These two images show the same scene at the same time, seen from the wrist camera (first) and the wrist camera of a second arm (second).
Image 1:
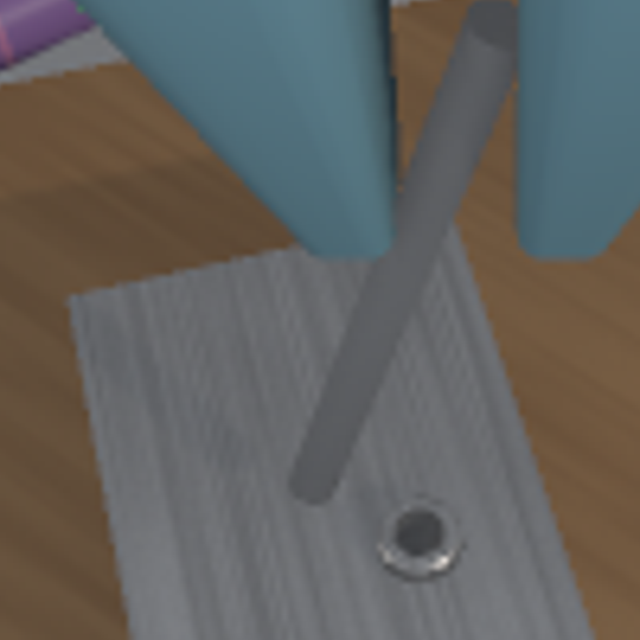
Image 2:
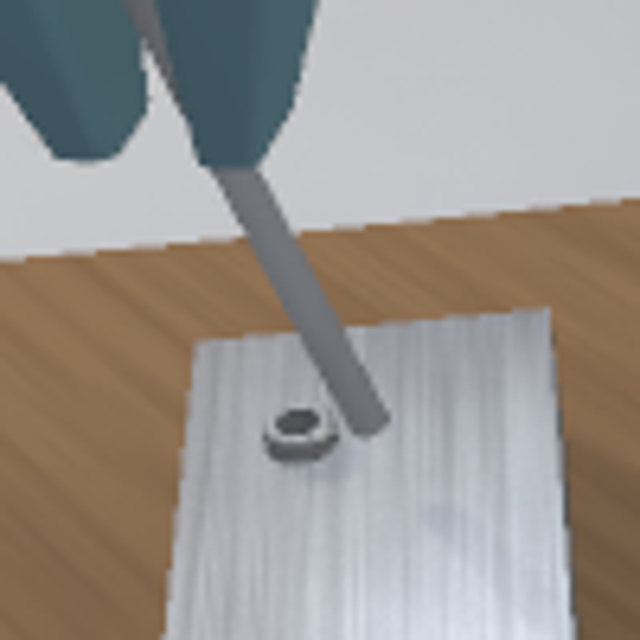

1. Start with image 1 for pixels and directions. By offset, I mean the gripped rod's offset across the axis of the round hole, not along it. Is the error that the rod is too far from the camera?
Yes

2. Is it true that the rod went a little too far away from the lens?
Yes
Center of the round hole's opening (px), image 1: (418, 532)
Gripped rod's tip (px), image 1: (312, 484)
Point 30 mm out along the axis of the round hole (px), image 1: (400, 359)
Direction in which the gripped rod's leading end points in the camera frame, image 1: [-0.30, 0.47, 0.83]
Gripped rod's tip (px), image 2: (371, 425)
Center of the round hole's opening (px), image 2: (297, 422)
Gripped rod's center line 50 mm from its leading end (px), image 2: (171, 47)
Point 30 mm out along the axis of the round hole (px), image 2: (257, 199)
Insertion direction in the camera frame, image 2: [0.08, 0.88, 0.46]
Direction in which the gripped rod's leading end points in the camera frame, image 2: [0.36, 0.84, 0.39]
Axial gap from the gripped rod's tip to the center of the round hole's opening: 3.2 mm
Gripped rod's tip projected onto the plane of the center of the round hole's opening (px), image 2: (375, 448)
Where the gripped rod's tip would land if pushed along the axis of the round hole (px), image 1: (315, 500)

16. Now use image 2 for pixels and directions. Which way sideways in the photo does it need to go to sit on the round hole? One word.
left

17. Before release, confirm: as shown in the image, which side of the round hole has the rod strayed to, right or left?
Right
